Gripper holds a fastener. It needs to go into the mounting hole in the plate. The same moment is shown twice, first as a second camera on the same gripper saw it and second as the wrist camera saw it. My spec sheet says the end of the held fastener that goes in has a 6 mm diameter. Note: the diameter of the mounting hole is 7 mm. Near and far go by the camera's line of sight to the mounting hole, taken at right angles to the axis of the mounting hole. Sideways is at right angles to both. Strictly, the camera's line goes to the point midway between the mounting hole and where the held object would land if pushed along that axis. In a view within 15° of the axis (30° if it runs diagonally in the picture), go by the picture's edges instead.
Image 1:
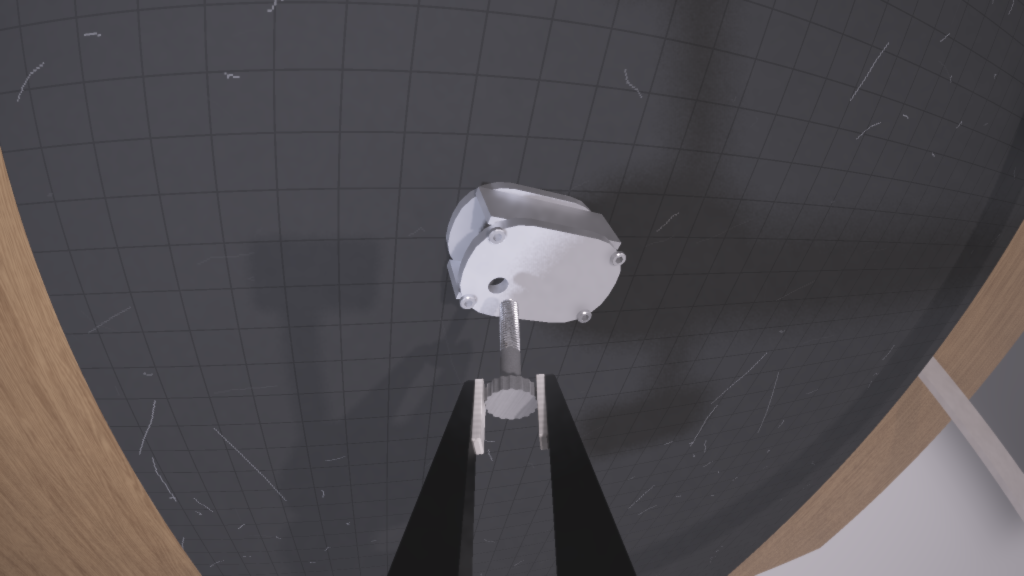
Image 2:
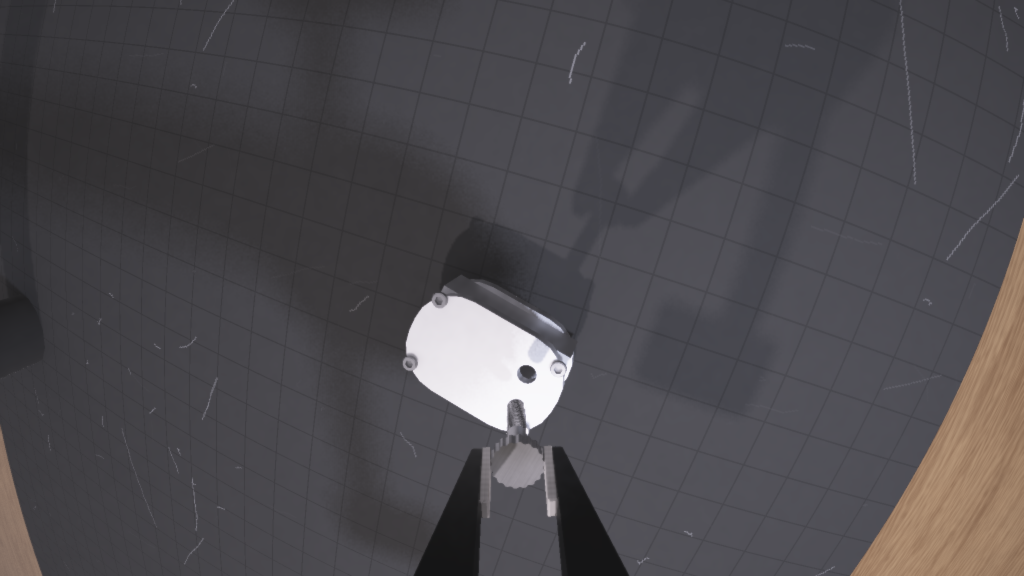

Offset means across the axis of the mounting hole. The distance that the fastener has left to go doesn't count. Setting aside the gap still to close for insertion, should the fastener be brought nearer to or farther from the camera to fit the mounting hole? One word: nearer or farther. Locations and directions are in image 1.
farther
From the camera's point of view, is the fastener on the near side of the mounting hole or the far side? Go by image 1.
The near side.
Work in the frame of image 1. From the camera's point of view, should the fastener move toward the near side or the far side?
Toward the far side.
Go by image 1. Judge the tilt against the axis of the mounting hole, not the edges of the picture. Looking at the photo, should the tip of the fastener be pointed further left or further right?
It should be pointed further left.
